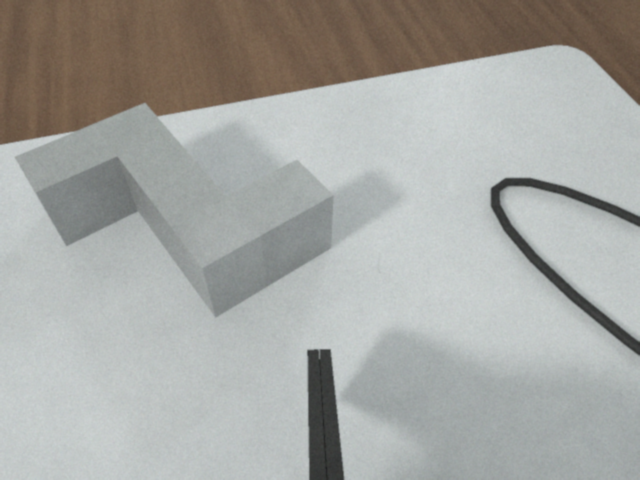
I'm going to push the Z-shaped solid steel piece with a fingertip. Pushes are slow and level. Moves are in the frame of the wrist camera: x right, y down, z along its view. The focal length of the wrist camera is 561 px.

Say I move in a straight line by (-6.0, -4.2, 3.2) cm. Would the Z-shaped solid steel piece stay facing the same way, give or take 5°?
No.

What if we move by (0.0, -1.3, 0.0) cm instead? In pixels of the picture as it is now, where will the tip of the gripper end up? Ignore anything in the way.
(319, 329)
